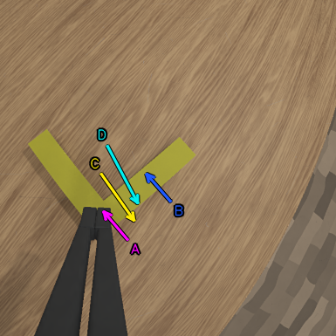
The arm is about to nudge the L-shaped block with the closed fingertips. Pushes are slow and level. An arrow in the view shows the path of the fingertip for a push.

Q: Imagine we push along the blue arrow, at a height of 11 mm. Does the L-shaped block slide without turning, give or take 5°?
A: No.
